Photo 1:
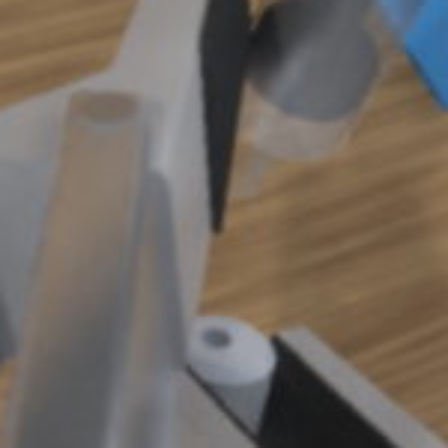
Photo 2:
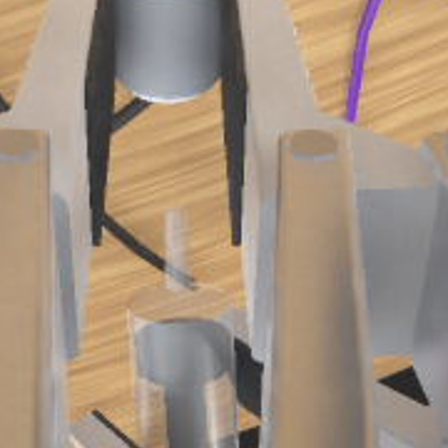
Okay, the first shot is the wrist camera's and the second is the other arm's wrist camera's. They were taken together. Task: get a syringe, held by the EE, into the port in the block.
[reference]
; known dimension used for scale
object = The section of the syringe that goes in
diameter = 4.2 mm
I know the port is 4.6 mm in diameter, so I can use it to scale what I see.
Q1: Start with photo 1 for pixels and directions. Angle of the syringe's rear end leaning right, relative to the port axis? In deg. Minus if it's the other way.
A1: 10
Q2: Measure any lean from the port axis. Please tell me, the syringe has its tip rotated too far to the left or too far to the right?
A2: Too far to the left.
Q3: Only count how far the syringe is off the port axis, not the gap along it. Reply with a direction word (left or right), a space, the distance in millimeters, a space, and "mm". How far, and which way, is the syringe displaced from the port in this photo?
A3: left 0.9 mm
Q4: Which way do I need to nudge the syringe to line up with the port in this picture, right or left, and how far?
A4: Right, 0.9 mm
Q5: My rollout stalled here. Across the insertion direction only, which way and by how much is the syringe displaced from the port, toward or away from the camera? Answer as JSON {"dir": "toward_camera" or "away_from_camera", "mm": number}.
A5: {"dir": "away_from_camera", "mm": 0.9}
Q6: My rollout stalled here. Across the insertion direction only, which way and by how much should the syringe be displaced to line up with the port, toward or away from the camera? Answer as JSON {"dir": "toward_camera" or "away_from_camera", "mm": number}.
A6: {"dir": "toward_camera", "mm": 0.9}
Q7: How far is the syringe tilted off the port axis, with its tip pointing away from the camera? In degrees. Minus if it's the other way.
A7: 17
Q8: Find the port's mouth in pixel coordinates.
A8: (215, 338)
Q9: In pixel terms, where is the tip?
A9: (243, 189)
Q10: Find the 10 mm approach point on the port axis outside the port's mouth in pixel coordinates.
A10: (227, 285)
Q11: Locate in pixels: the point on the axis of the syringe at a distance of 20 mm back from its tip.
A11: (292, 95)
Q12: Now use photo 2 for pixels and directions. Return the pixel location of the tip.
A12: (174, 208)
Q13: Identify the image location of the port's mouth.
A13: (173, 78)
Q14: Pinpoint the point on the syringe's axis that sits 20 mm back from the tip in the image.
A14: (180, 315)
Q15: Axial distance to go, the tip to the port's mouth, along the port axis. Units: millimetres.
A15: 26.2 mm
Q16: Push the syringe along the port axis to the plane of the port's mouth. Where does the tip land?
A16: (174, 74)
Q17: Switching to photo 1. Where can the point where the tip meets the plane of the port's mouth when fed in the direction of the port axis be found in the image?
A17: (210, 333)
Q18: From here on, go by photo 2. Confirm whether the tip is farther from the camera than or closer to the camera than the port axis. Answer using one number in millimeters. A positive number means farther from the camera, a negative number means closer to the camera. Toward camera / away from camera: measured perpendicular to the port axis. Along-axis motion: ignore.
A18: 1.2
